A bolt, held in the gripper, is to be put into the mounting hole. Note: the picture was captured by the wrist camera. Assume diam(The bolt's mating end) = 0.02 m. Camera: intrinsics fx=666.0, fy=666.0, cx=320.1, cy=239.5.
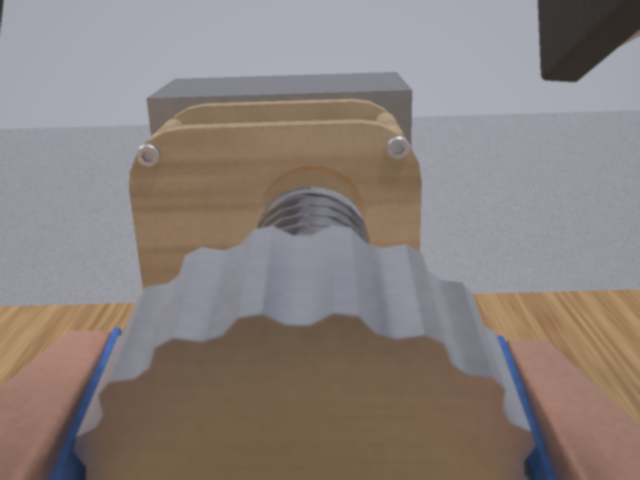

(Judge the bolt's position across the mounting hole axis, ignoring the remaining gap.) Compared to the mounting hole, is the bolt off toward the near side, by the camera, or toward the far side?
Toward the near side, 8.4 mm.
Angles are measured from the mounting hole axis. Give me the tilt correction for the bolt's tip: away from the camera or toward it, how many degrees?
Away from the camera, 9°
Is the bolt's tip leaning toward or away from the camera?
It's leaning toward the camera.
